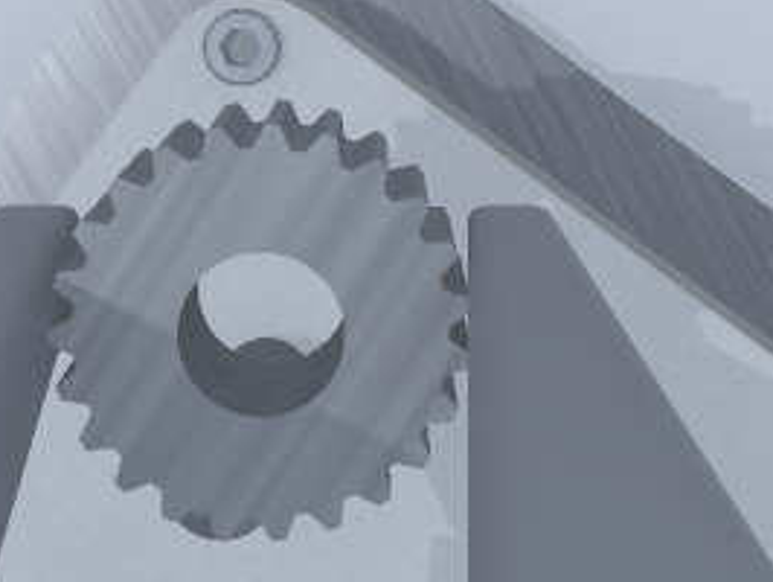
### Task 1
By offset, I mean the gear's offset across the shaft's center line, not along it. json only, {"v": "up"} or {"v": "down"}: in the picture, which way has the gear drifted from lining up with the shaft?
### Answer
{"v": "up"}

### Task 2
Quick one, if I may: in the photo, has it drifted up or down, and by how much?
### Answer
Up, 14.1 mm

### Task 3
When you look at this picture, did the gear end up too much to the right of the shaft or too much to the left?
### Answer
right

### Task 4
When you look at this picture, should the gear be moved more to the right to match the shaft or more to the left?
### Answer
left

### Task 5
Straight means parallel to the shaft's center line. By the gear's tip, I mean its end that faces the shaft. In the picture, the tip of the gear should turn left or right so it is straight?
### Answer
right

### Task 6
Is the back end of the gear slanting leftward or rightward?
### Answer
It slants rightward.

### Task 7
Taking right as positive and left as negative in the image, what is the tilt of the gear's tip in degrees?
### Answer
-2.4°
